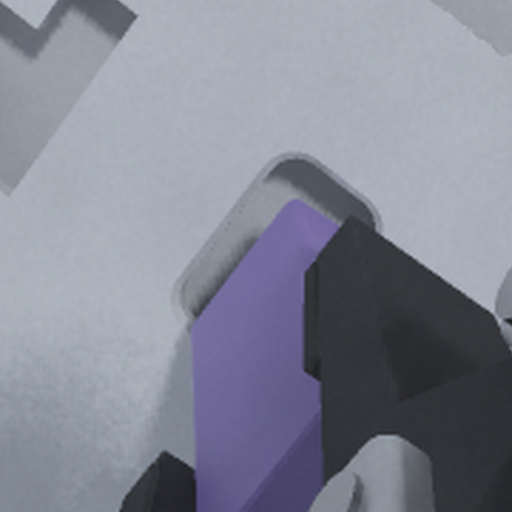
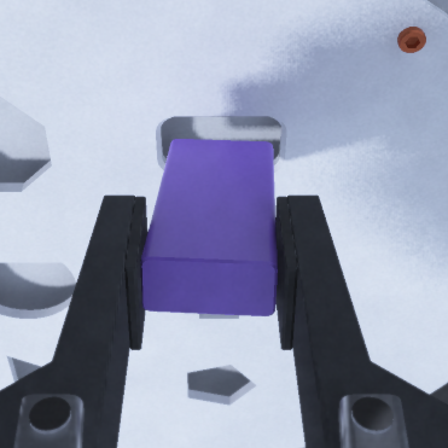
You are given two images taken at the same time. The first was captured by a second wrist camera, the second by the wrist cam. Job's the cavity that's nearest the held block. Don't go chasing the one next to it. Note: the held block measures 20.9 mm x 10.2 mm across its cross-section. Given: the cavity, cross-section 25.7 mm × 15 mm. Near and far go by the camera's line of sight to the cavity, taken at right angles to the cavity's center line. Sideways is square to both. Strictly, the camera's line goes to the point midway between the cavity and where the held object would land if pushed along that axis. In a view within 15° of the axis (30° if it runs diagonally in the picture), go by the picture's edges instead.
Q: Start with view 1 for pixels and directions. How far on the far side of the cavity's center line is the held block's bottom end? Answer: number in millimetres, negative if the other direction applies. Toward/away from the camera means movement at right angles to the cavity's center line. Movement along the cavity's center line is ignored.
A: 0.2

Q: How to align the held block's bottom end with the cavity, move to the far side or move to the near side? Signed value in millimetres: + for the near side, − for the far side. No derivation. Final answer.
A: 0.2

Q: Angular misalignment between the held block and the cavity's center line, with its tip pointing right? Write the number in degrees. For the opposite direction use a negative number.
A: -16

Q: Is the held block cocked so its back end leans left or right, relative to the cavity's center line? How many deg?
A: right, 16°
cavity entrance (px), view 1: (274, 265)
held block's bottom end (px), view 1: (273, 286)
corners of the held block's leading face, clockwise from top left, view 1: (292, 193), (362, 240), (256, 376), (185, 332)
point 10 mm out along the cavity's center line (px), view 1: (260, 290)
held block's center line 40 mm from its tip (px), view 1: (314, 484)
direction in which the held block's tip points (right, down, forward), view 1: [-0.11, -0.26, 0.96]
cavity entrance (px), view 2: (221, 146)
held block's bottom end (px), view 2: (221, 161)
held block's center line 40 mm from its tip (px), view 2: (209, 275)
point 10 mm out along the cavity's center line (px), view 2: (221, 178)
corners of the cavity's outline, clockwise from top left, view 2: (159, 119), (283, 119), (279, 172), (162, 172)
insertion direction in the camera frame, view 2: [0.00, -0.62, 0.78]
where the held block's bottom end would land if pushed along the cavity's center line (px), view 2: (221, 142)
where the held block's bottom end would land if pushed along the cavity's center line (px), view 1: (282, 271)

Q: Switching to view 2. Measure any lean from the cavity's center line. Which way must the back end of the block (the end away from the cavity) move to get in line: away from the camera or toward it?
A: Away from the camera

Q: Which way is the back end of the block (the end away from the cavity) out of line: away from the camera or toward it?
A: Toward it
